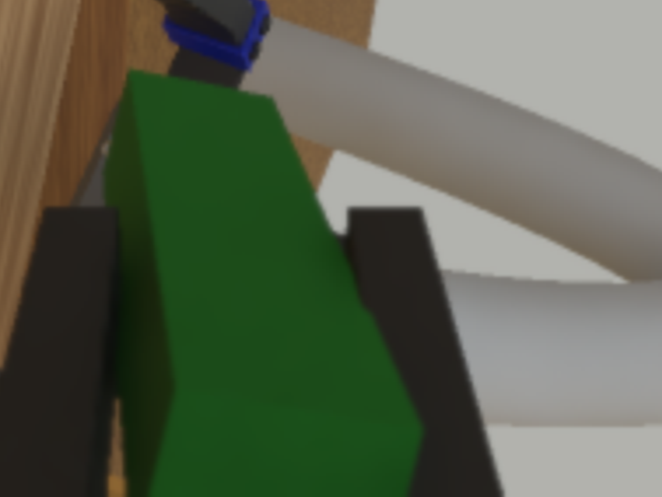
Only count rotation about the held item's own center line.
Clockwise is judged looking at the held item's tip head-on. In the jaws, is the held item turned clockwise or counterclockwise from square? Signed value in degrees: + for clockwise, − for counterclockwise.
-14

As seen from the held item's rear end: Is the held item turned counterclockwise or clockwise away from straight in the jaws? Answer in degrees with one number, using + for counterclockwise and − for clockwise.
-14

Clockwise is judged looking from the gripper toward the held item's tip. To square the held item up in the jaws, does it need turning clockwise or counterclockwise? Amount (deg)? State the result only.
14 deg counterclockwise
